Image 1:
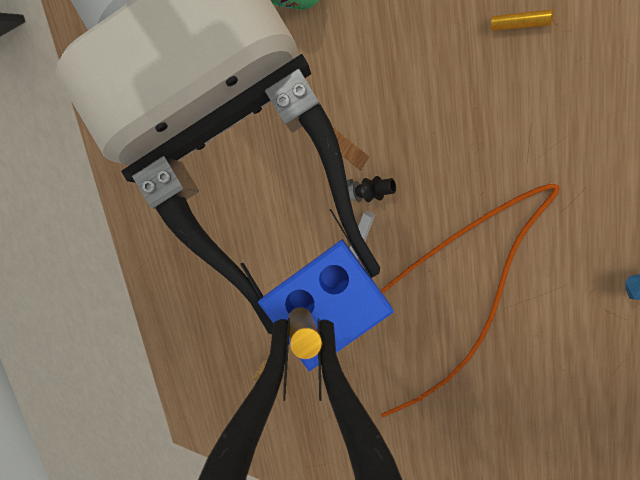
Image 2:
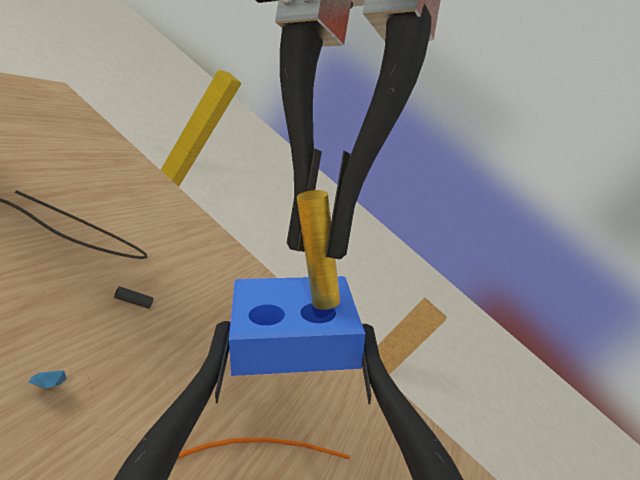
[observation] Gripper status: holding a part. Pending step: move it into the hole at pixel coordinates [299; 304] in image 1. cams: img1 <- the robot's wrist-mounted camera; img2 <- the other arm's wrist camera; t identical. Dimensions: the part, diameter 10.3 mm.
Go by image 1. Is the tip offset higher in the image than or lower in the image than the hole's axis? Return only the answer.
lower

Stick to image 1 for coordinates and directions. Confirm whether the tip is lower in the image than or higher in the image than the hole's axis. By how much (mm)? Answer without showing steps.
6.3 mm lower

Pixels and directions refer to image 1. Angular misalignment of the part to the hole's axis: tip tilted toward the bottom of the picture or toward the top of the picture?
down
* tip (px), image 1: x=300, y=319
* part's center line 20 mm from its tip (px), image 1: x=302, y=329
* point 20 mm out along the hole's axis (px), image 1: x=294, y=315
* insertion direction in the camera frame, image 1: [0.07, -0.06, 1.00]
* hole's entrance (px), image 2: x=318, y=312
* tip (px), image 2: x=326, y=301
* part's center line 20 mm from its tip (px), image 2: x=319, y=252
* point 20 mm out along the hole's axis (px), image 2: x=320, y=262
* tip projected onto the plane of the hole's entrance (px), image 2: x=326, y=304
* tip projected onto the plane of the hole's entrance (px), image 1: x=300, y=318
